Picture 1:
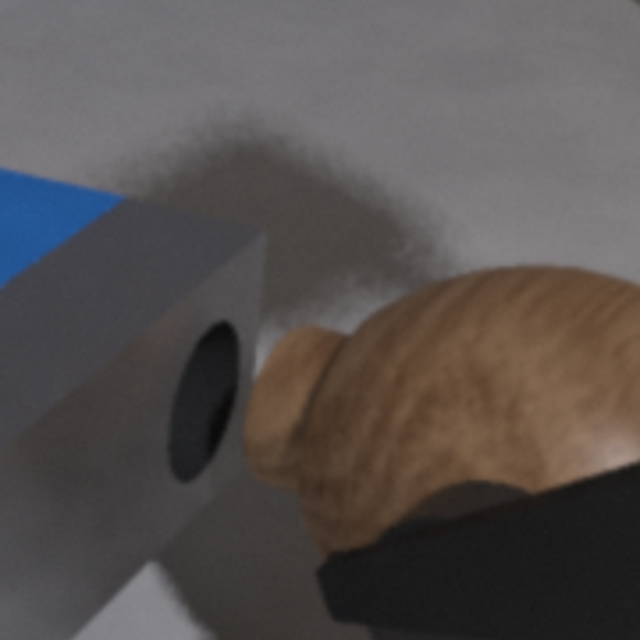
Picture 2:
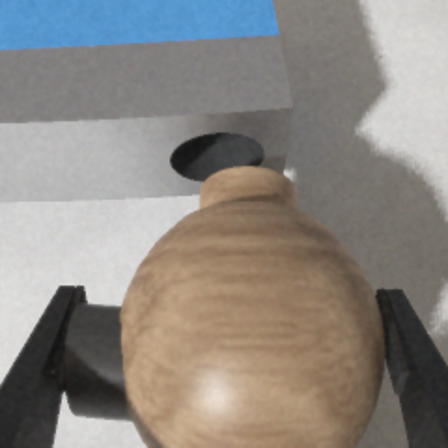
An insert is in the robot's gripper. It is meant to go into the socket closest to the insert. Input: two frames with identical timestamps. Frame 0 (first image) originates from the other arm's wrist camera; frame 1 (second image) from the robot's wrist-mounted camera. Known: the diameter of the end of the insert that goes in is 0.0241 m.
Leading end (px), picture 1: (283, 402)
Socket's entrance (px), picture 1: (205, 402)
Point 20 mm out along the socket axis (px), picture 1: (330, 436)
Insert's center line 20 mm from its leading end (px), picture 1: (404, 440)
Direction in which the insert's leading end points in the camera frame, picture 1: [-0.82, -0.35, 0.46]
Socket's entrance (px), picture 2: (217, 159)
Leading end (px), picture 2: (247, 190)
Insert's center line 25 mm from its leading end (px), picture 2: (249, 282)
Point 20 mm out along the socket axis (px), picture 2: (224, 228)
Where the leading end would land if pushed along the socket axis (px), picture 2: (243, 158)
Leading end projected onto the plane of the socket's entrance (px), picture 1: (224, 387)
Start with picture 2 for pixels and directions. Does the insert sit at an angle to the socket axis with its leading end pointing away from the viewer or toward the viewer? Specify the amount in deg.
1° away
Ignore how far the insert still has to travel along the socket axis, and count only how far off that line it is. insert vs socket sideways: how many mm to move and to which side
6.7 mm, left
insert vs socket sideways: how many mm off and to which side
6.7 mm, right
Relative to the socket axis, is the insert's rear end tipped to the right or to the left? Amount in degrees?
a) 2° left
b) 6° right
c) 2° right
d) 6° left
d
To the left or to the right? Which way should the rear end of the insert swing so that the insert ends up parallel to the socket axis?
Right
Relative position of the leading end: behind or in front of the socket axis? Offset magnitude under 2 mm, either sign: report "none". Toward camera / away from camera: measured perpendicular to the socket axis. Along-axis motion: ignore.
none
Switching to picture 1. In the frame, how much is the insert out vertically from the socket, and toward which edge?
3.0 mm, toward the top edge
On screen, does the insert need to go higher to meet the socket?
No
